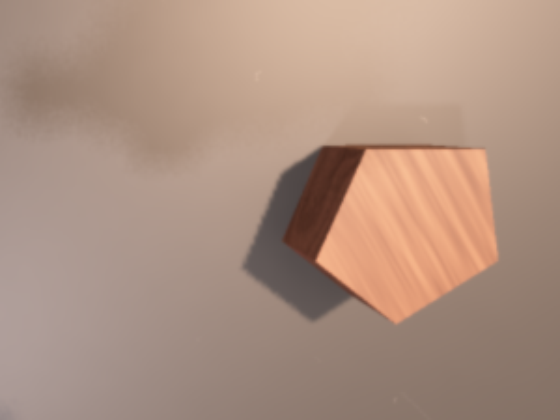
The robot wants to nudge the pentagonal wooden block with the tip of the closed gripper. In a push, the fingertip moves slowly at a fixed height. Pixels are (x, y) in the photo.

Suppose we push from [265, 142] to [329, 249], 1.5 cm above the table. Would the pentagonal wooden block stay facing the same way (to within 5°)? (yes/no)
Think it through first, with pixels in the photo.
In the photo, it goes mostly down.
The center of mass is at [385, 222]. Projected to the push's height, it's at [378, 220].
The push's line passes left of the center of mass.
Pushing down, left of the center of mass, turns it counterclockwise.
Answer: no
